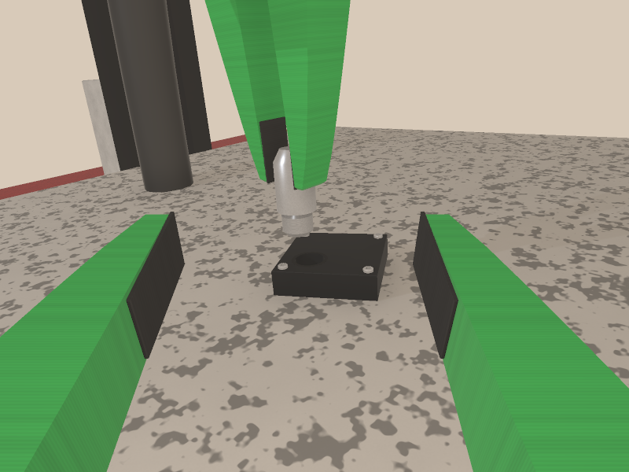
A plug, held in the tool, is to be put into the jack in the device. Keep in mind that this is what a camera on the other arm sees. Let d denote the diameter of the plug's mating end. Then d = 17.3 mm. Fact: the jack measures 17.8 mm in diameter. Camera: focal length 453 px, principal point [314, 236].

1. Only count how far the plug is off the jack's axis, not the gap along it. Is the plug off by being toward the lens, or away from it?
Toward the lens, 10.4 mm.
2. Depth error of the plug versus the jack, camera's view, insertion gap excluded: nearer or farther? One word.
nearer
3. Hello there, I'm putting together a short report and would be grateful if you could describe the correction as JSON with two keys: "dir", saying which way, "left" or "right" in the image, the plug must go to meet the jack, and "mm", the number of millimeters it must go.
{"dir": "right", "mm": 5.2}
